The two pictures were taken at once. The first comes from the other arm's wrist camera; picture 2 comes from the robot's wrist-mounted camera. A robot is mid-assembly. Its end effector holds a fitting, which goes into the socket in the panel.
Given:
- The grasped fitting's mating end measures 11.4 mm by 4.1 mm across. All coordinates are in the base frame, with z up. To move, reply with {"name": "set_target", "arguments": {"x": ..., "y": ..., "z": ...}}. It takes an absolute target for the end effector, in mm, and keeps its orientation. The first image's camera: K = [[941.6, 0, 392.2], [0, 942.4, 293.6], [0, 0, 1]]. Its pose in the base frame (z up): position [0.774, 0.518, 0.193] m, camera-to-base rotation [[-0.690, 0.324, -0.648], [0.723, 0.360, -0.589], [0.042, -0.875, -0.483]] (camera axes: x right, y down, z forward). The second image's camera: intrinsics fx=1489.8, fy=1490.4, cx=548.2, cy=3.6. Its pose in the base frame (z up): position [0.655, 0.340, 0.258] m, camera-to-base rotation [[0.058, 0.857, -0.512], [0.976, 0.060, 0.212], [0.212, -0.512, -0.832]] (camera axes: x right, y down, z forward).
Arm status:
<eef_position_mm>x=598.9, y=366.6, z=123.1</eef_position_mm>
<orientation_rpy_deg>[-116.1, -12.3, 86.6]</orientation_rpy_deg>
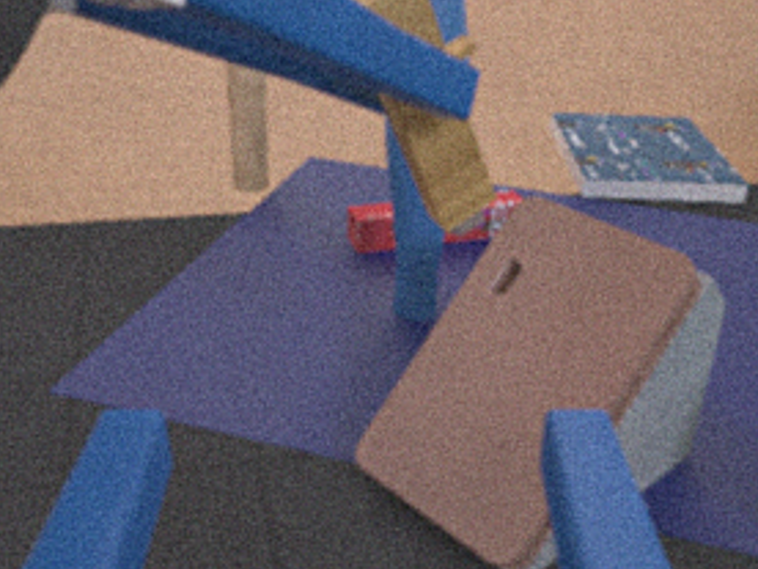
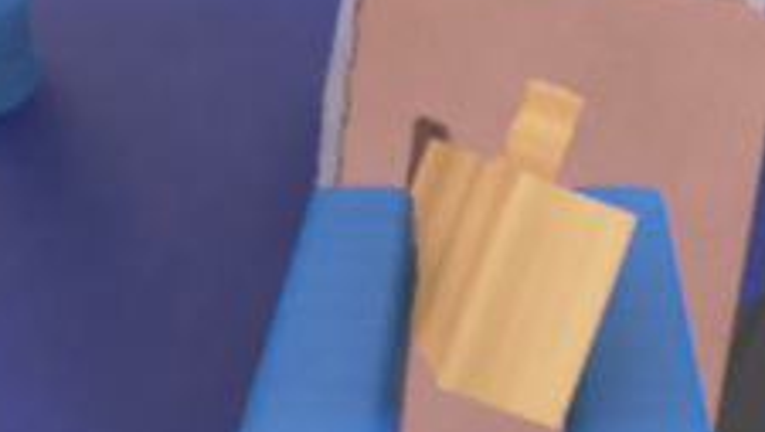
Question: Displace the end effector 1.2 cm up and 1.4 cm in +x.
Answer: {"name": "set_target", "arguments": {"x": 612.9, "y": 366.6, "z": 135.1}}
